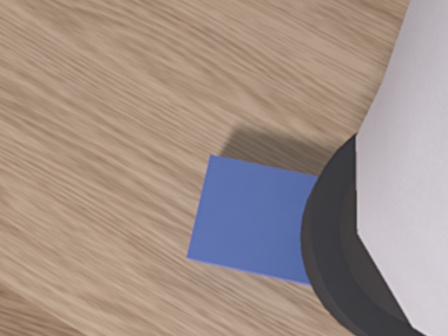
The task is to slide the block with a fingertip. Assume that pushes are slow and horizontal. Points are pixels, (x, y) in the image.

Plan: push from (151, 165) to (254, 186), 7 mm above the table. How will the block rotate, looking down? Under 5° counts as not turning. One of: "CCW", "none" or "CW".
CW
